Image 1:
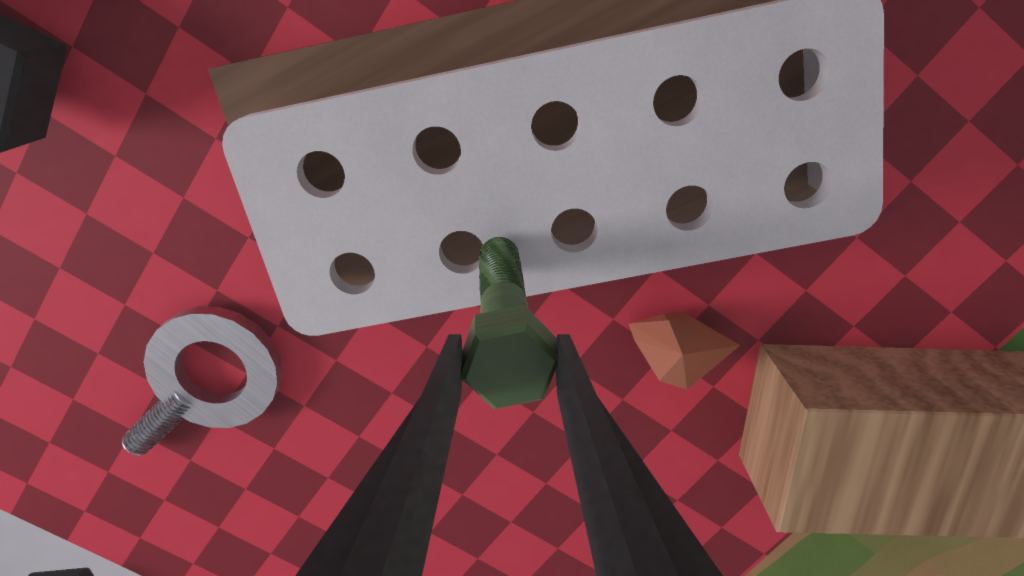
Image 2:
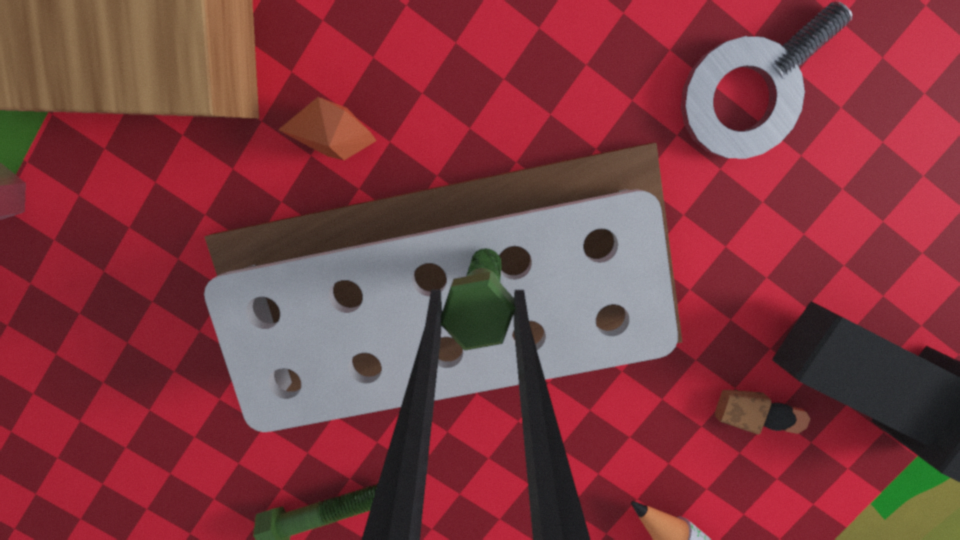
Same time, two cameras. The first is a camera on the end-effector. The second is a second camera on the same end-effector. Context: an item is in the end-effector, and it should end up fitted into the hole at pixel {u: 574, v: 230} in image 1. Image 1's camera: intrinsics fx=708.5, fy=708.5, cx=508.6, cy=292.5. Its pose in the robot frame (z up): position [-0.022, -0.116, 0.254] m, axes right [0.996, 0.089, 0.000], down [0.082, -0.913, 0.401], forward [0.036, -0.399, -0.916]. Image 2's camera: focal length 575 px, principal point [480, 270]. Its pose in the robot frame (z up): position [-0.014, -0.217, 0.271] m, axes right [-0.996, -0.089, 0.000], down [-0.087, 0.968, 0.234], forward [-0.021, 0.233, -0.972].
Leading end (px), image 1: [498, 254]
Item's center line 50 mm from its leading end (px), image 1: [508, 352]
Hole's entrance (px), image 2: [429, 279]
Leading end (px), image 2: [486, 262]
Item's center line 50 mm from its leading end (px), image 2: [478, 308]
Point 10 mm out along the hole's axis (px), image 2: [426, 287]
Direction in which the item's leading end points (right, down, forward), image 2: [0.05, -0.23, 0.97]
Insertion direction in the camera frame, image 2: [0.00, -0.23, 0.97]
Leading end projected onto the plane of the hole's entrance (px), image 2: [486, 262]
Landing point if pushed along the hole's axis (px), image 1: [498, 253]
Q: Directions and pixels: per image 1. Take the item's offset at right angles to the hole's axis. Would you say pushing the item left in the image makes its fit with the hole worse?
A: Yes
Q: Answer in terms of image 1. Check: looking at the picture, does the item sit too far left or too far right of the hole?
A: Too far left
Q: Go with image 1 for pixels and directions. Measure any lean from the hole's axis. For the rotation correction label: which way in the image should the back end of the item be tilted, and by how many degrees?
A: Left, 3°
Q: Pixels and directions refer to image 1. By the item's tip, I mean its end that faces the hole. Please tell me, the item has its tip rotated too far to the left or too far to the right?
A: Too far to the left.
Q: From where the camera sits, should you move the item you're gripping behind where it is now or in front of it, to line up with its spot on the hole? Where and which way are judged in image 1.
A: In front
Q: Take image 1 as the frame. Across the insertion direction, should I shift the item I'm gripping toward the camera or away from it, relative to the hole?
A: I should shift it toward the camera.
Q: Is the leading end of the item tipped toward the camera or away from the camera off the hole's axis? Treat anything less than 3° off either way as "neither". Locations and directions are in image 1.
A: neither
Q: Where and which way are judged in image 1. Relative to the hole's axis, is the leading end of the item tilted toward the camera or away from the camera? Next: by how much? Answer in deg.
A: 0°
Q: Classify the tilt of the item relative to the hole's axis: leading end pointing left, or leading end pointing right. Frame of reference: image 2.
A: Right
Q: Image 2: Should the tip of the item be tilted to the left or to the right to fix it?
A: The tip should be tilted to the left.
